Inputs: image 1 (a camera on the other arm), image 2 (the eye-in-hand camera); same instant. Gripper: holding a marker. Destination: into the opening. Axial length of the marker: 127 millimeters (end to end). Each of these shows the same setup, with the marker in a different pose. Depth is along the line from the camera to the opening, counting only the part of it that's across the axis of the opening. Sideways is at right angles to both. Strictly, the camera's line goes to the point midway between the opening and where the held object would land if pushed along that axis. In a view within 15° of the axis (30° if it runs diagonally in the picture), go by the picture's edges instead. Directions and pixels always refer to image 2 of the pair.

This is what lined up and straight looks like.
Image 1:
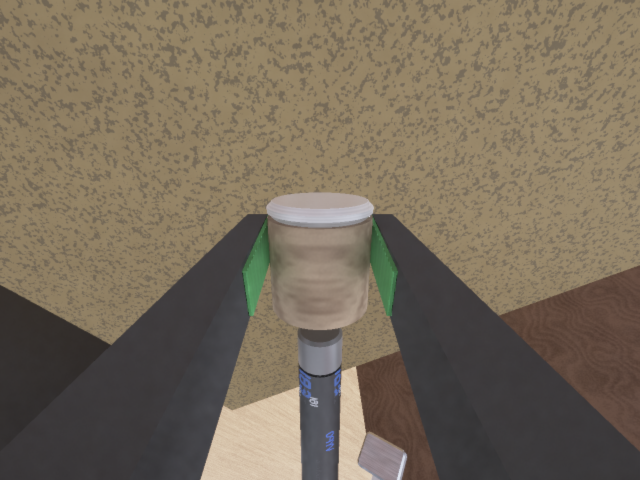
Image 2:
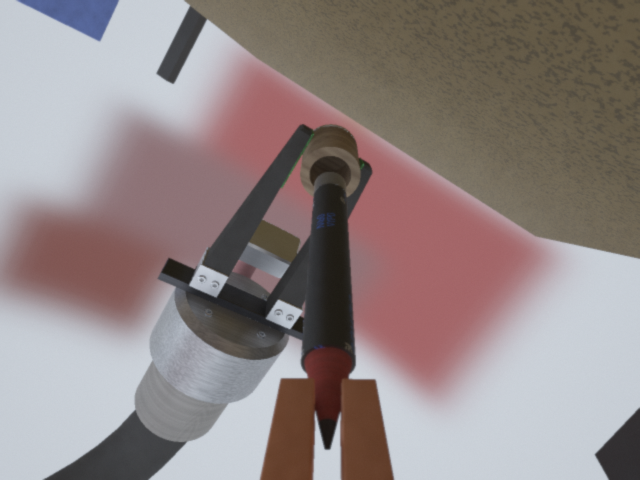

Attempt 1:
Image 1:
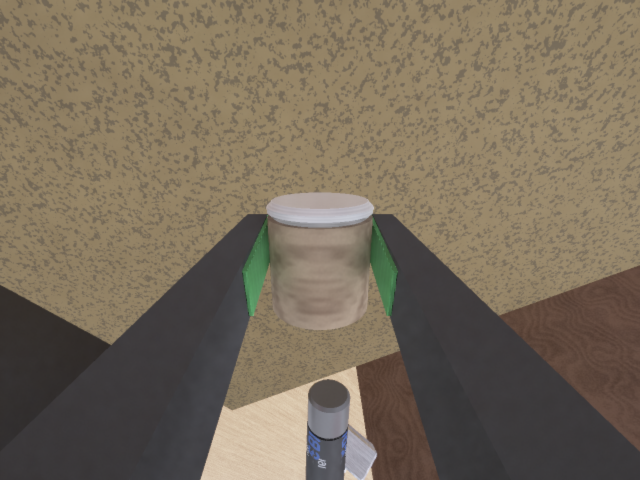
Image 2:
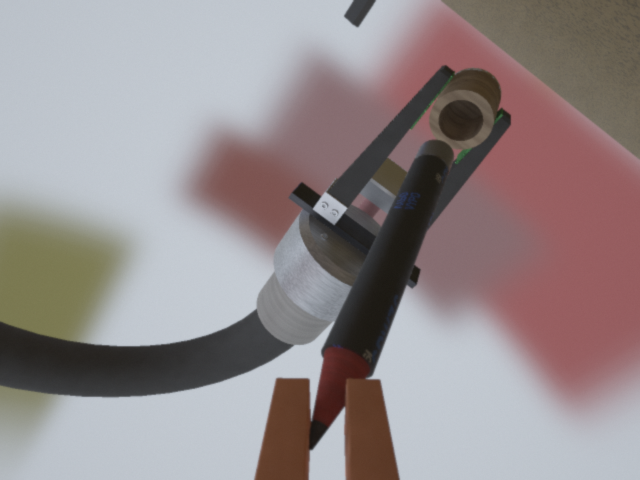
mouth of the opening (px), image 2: (460, 121)
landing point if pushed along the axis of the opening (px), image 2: (453, 119)
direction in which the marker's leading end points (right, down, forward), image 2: [0.40, -0.66, 0.64]

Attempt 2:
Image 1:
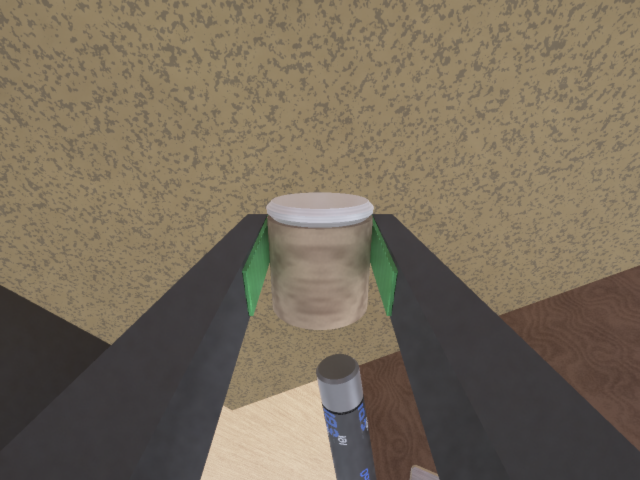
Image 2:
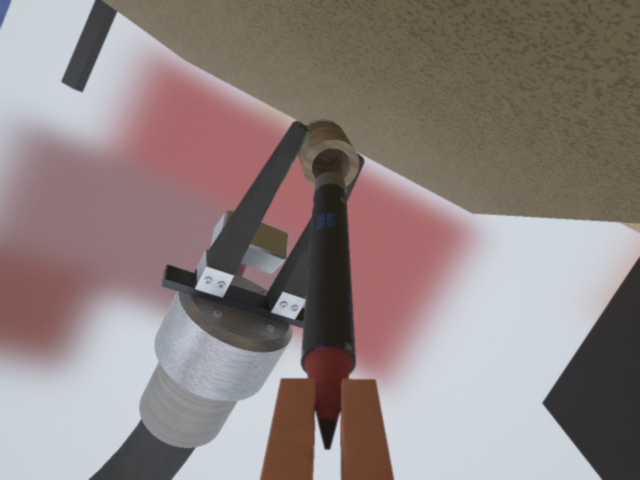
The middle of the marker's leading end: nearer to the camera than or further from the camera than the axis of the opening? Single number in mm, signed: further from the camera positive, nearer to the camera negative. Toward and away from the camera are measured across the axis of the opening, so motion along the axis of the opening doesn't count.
-4
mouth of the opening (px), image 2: (331, 166)
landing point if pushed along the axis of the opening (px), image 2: (321, 163)
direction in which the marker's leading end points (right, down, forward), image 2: [0.02, -0.57, 0.82]

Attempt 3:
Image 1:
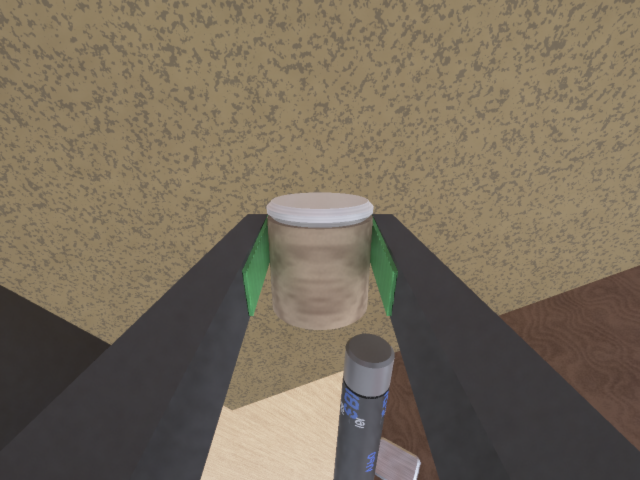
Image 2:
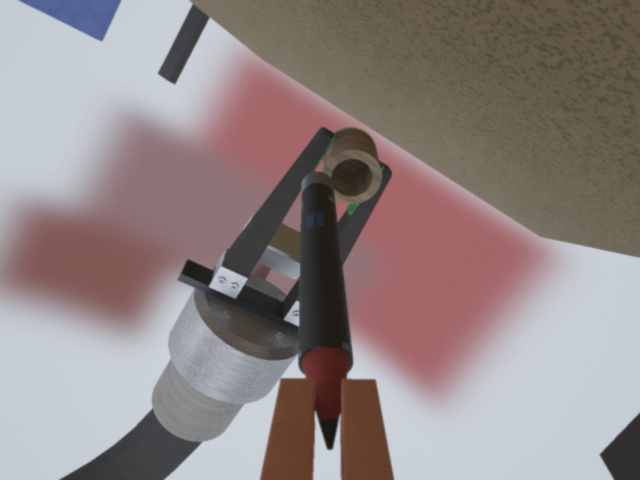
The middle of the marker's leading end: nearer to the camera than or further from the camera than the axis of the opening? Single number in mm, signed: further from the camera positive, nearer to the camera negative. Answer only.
-3
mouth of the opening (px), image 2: (351, 178)
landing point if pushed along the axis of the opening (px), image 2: (318, 173)
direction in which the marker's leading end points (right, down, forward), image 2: [-0.04, -0.57, 0.82]
